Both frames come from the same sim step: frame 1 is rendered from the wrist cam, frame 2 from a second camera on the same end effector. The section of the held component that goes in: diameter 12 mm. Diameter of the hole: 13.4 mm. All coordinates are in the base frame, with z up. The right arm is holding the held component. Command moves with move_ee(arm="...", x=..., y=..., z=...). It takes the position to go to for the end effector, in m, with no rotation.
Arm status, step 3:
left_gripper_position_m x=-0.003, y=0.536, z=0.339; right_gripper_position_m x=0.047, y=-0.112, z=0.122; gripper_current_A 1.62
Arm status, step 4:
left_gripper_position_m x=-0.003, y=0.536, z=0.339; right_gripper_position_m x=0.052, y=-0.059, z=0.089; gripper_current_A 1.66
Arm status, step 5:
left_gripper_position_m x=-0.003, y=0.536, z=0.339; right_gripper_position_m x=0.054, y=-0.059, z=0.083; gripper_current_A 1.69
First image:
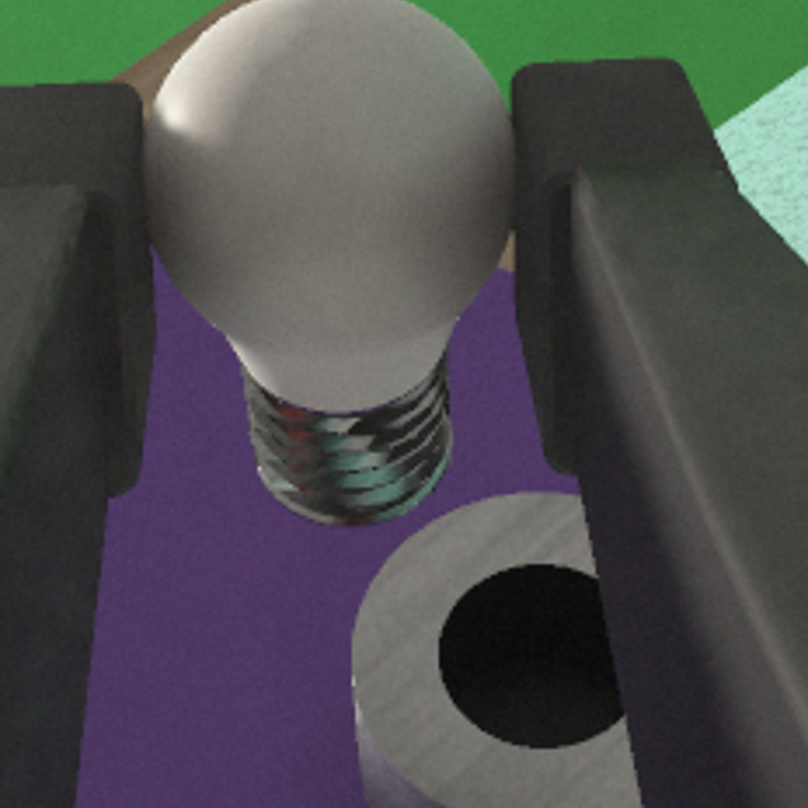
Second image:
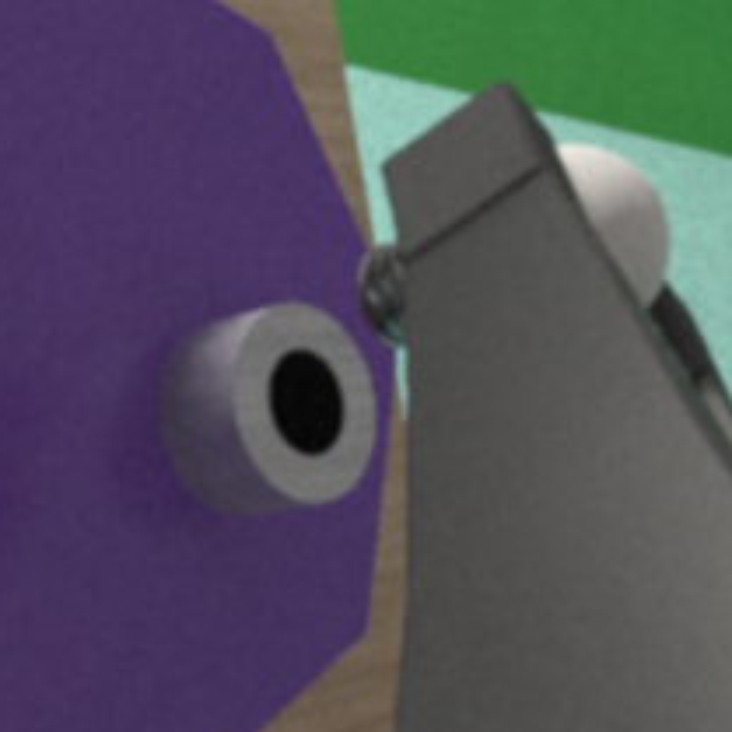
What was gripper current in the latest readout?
1.69 A
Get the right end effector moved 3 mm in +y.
move_ee(arm="right", x=0.054, y=-0.056, z=0.083)
